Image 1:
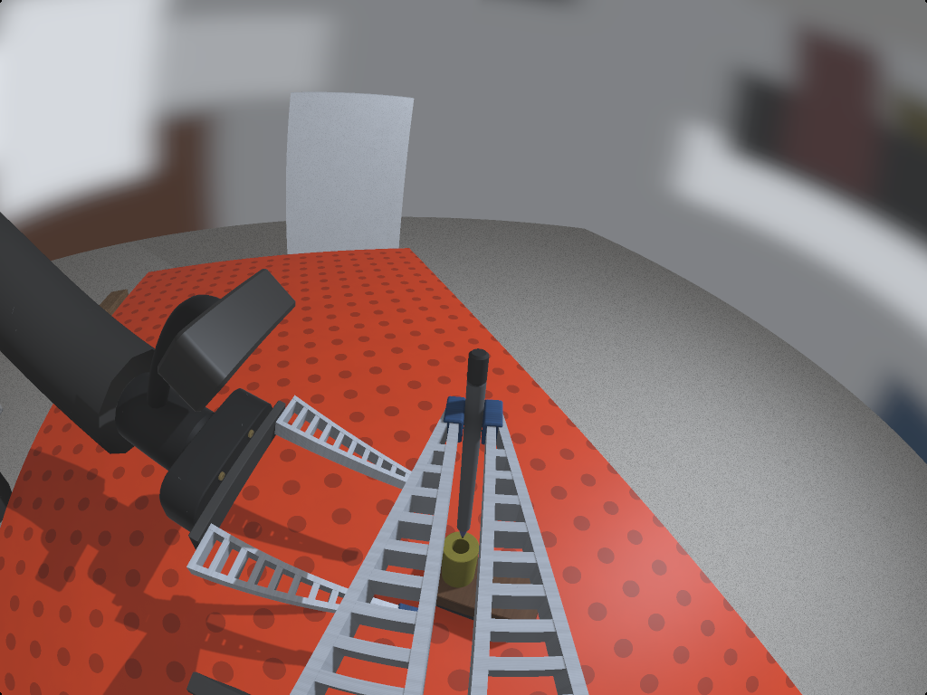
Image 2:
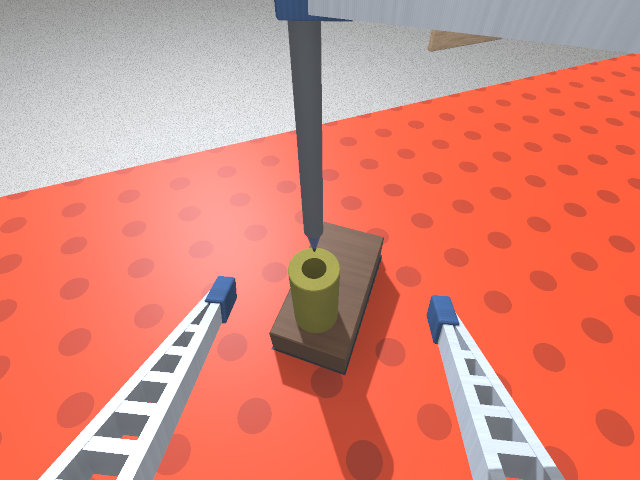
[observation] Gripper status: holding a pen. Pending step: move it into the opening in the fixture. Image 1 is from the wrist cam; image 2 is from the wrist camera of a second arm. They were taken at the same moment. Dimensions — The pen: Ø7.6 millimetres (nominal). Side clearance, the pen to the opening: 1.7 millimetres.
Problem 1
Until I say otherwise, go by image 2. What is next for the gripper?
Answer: It's lined up and straight, so guide it straight in.

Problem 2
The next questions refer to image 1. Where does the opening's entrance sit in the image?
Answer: (460, 546)

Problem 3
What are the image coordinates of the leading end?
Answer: (462, 537)

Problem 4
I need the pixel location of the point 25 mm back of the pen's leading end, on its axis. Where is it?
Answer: (464, 515)

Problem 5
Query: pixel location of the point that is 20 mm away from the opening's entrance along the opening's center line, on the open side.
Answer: (462, 530)

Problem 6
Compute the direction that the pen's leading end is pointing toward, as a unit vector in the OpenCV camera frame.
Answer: [-0.05, 0.87, 0.50]

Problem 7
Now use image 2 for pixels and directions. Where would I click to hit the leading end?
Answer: (314, 251)

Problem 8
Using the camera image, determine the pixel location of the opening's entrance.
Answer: (314, 268)

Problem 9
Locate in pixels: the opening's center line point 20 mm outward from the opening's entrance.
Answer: (312, 240)

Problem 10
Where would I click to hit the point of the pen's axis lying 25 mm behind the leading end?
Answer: (312, 211)

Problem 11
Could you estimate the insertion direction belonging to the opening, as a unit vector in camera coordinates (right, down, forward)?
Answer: [0.01, 0.62, 0.78]

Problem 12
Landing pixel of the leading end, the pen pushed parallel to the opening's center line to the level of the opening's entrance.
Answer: (315, 267)

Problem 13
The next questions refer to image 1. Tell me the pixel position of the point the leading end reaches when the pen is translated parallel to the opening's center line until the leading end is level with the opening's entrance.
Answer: (461, 546)
